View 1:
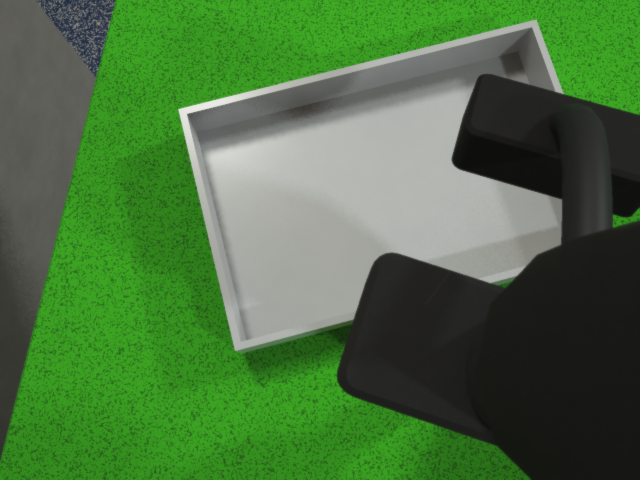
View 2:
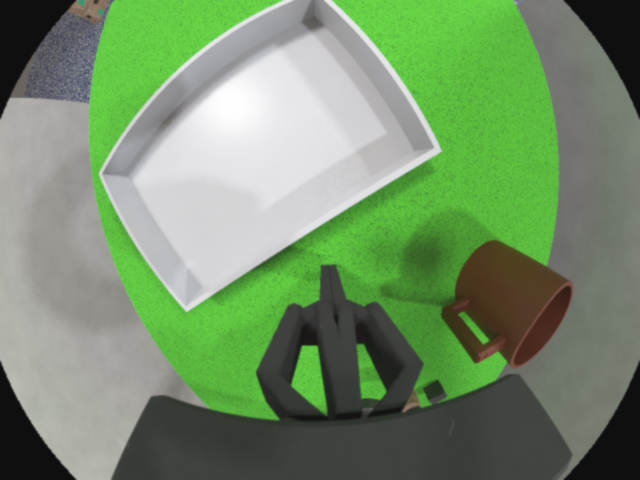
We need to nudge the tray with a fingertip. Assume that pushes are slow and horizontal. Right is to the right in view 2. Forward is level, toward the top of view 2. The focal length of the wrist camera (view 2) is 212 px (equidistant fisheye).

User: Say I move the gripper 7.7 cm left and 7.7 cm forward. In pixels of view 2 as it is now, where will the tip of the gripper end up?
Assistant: (218, 177)

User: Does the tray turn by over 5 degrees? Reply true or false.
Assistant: true

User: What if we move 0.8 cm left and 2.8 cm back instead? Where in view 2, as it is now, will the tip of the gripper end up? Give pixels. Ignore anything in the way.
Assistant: (317, 307)

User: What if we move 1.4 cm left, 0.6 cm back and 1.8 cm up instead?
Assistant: (309, 298)
